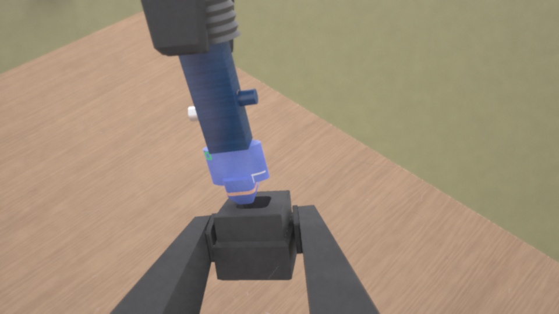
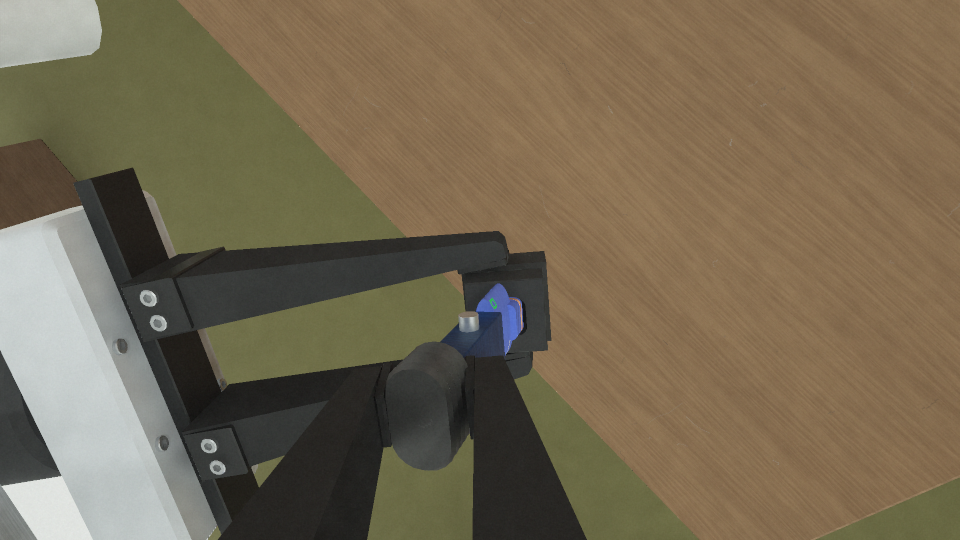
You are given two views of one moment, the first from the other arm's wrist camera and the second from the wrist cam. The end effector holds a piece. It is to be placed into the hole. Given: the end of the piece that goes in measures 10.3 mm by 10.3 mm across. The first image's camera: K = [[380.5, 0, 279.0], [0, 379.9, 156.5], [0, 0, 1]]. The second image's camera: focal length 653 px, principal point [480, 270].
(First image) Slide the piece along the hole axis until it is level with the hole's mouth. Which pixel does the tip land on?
[246, 201]
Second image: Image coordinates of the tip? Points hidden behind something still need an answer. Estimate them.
[508, 309]
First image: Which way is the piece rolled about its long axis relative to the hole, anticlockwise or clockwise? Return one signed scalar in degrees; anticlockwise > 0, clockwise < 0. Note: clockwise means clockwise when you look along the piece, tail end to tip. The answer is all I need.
0.0
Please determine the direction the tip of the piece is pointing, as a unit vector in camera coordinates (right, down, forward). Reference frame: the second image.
[0.30, -0.26, 0.92]
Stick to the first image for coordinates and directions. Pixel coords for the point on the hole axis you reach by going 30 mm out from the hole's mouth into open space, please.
[243, 119]
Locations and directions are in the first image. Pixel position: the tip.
[246, 199]
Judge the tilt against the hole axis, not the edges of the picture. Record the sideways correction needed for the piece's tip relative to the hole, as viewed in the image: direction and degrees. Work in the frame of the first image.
Left, 6.8°
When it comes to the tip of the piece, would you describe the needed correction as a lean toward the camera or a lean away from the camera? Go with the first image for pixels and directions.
Toward
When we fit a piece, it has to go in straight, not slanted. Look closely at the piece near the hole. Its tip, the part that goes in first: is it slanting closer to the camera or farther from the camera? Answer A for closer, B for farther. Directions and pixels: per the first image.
B
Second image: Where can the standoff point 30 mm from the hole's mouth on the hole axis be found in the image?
[505, 362]
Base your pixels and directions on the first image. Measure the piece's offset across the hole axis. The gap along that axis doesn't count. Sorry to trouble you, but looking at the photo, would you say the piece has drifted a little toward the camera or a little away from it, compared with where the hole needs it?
away
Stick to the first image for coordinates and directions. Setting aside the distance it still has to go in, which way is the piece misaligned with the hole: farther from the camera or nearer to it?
Farther
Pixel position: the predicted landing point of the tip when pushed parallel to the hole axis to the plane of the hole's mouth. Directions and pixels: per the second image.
[508, 308]
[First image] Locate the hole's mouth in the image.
[254, 202]
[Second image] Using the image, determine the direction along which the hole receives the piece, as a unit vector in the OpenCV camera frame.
[0.05, -0.30, 0.95]
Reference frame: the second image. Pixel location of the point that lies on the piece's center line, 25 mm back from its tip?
[483, 340]
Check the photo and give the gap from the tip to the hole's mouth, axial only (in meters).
0.0010
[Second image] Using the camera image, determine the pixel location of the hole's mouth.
[506, 317]
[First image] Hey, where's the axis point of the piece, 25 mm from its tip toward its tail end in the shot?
[229, 137]
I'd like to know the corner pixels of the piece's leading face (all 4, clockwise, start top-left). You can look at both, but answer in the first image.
[240, 194], [255, 193], [253, 203], [236, 204]
